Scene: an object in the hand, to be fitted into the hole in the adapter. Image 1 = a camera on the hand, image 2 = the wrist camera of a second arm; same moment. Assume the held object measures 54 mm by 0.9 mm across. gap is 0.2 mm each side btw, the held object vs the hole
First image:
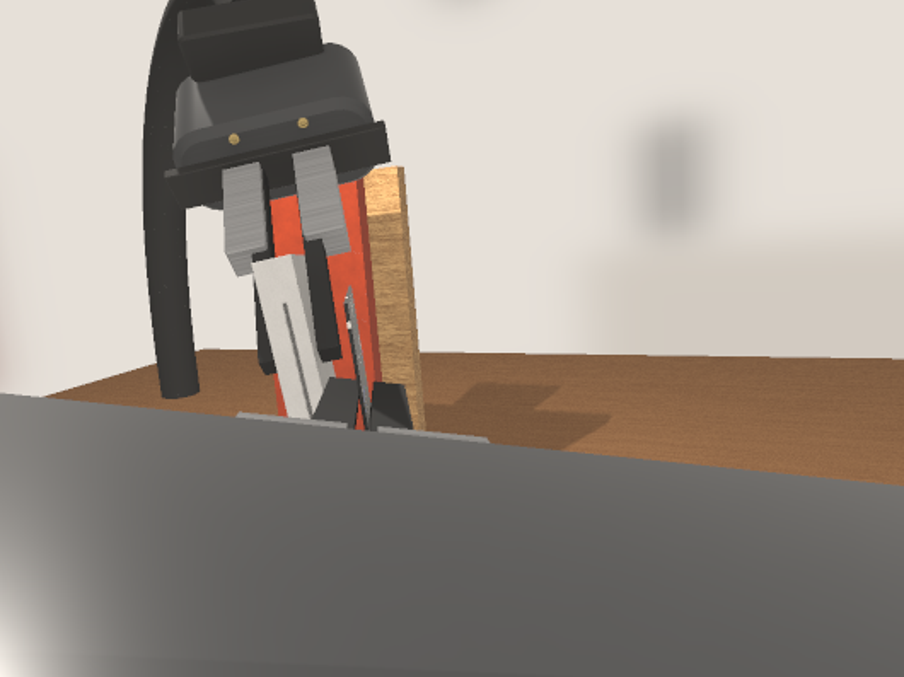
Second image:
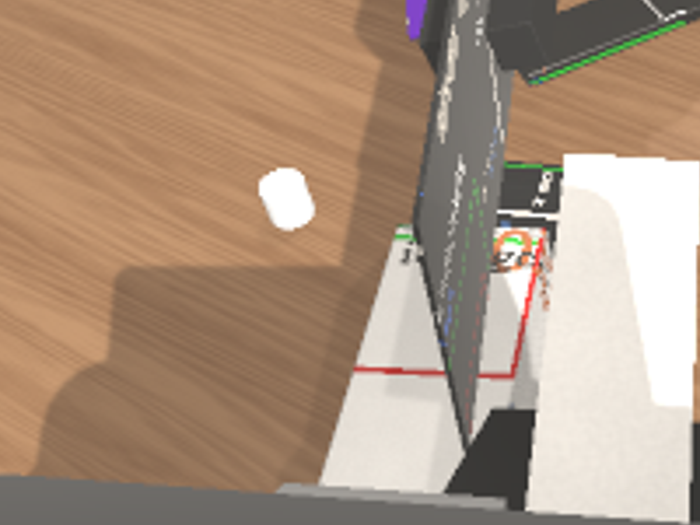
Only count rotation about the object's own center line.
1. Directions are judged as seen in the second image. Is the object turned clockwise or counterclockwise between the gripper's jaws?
clockwise

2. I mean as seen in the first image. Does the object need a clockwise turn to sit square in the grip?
yes

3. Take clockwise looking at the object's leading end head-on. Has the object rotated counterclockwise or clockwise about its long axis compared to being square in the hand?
clockwise
